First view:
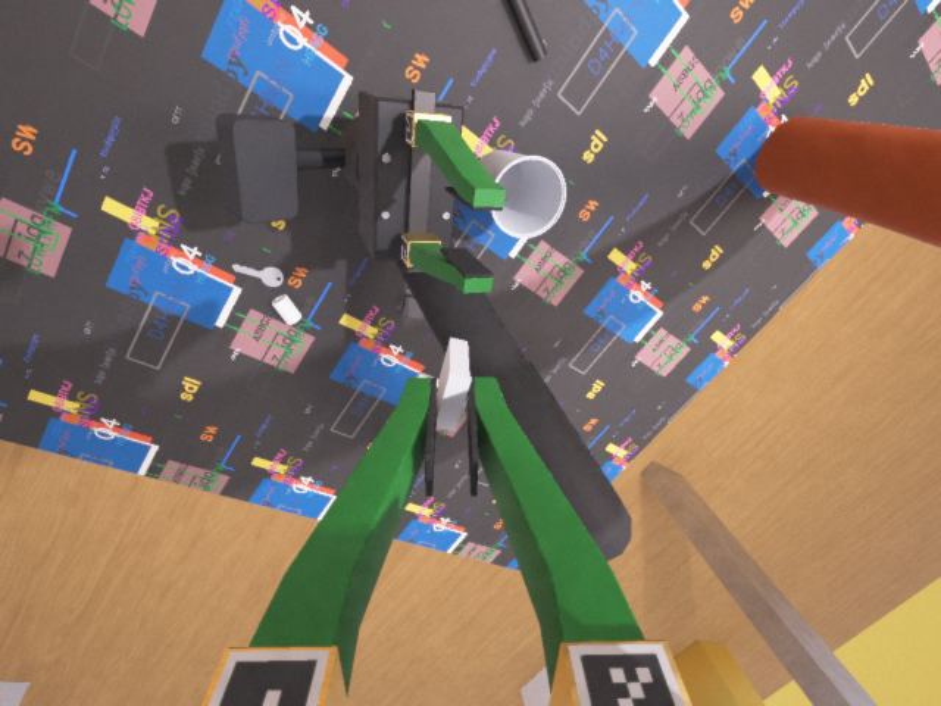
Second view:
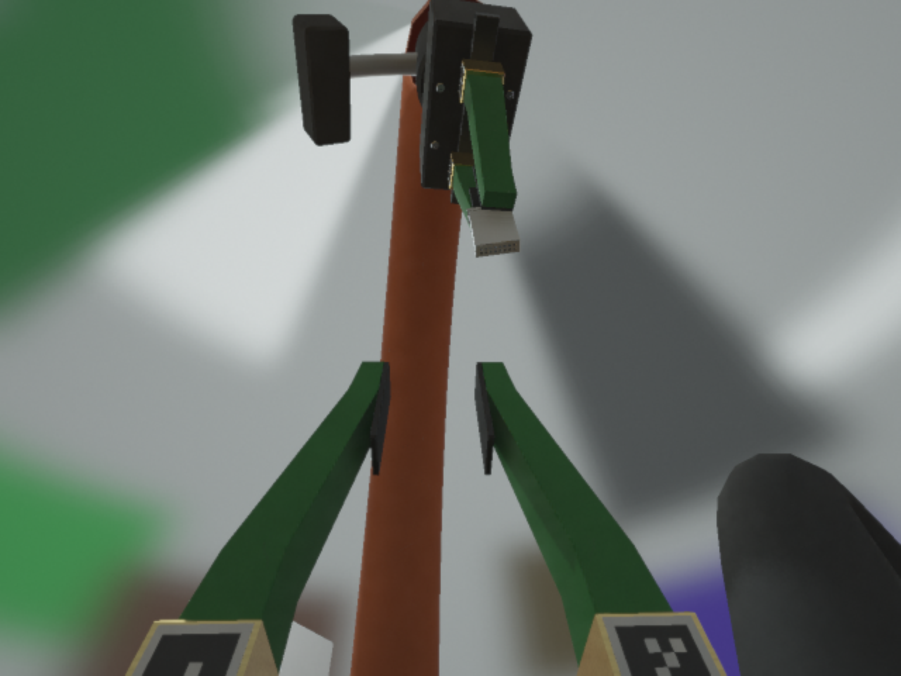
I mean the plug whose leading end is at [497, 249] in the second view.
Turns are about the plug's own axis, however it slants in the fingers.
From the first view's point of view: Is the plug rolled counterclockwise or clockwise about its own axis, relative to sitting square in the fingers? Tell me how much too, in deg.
clockwise, 13 deg
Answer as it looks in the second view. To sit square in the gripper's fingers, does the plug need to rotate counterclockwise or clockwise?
clockwise
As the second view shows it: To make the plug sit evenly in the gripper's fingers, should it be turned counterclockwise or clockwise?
clockwise
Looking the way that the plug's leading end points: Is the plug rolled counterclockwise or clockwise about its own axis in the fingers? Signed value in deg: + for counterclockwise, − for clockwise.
-13
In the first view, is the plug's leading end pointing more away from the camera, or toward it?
away
